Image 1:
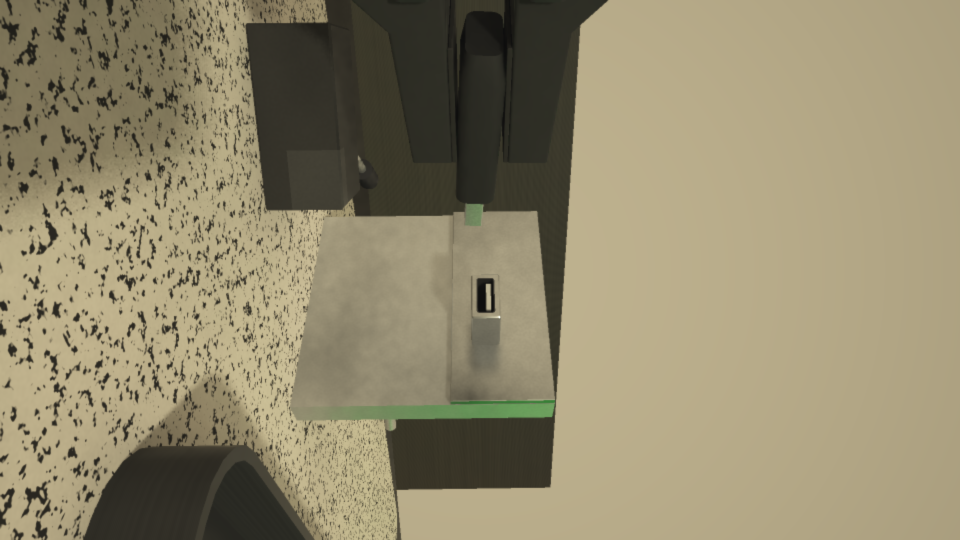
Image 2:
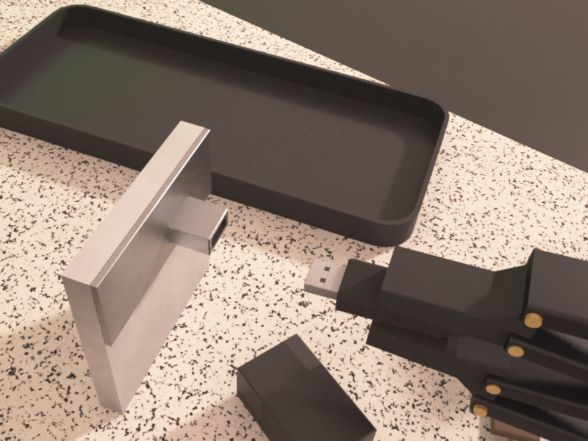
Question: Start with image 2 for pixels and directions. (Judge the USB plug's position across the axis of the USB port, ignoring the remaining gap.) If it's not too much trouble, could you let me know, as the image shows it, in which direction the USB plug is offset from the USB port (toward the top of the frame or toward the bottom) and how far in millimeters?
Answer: Toward the bottom of the frame, 4.7 mm
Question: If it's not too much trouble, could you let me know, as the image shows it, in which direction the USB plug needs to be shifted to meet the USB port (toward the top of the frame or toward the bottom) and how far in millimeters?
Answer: Toward the top of the frame, 4.7 mm
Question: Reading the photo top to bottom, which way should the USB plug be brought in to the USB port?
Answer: Toward the top
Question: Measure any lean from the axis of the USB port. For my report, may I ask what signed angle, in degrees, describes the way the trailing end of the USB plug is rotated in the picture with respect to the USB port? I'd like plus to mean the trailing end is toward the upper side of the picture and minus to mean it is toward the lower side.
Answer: +3.4°
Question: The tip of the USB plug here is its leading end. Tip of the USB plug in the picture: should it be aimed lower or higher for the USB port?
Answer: higher
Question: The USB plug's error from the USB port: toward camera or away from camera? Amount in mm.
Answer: Away from camera, 0.7 mm.
